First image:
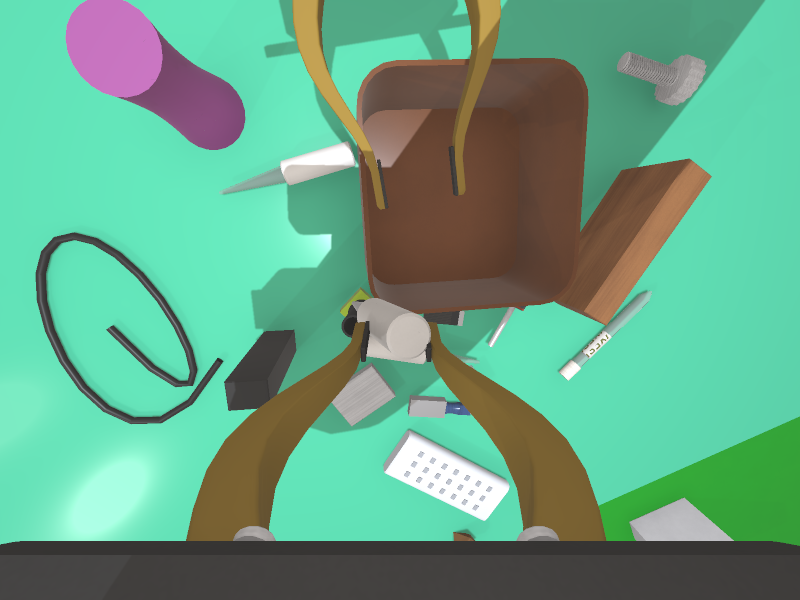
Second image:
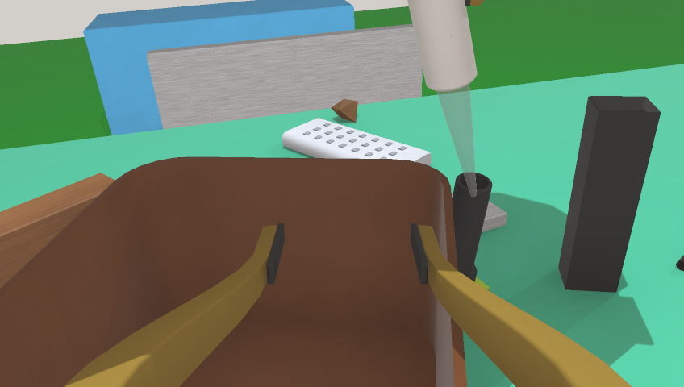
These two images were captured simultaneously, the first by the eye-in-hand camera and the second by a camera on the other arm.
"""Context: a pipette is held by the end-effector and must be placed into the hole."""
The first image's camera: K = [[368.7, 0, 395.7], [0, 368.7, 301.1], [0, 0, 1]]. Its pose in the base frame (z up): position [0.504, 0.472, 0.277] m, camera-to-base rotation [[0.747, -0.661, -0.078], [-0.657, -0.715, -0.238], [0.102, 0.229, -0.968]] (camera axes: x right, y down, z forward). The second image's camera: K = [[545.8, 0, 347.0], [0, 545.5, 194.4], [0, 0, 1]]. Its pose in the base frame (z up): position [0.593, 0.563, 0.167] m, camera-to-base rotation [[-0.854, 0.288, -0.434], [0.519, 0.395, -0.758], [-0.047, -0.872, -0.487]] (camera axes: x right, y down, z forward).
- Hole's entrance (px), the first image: (353, 326)
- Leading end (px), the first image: (353, 303)
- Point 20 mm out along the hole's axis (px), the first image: (348, 334)
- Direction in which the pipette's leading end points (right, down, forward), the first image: [-0.31, -0.12, 0.94]
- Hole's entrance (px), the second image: (474, 181)
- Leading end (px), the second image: (473, 195)
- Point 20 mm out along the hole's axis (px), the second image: (483, 136)
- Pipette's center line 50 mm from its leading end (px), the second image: (449, 66)
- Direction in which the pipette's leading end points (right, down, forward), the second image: [0.28, 0.81, 0.52]
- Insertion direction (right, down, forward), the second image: [-0.04, 0.81, 0.58]
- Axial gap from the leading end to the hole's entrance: 3.4 mm
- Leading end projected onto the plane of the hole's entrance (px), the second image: (472, 202)
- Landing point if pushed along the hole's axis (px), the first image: (354, 302)
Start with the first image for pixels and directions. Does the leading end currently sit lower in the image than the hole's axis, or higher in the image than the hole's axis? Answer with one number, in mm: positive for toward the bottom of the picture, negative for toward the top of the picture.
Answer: -14.5
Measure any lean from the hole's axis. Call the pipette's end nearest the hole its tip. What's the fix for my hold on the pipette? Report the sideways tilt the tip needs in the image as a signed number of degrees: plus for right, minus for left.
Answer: 18°
